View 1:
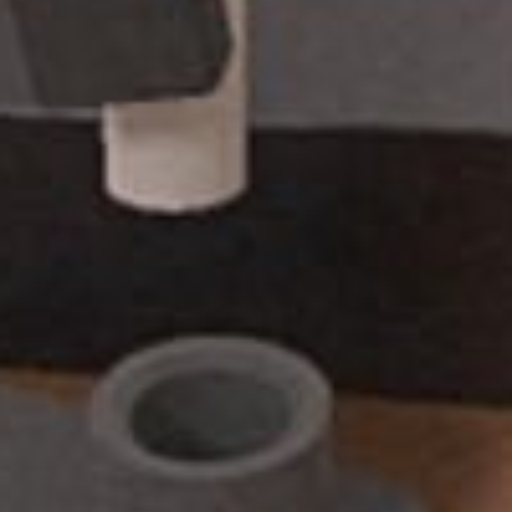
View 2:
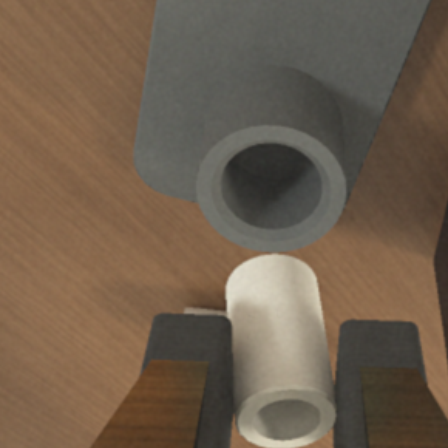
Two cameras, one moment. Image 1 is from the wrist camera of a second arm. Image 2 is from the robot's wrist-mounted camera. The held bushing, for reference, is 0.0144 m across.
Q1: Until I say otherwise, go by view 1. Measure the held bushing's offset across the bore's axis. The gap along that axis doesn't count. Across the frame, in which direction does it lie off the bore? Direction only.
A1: left
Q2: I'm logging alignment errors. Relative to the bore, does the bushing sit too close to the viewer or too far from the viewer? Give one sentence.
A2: It sits too far from the viewer.
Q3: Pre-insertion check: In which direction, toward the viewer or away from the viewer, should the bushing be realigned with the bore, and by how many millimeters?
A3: Toward the viewer, 1.5 mm
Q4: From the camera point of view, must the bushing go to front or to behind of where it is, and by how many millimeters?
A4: To front, 1.5 mm
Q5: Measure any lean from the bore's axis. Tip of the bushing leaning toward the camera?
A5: Yes
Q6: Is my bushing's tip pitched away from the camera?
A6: No.
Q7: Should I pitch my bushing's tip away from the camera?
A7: Yes.
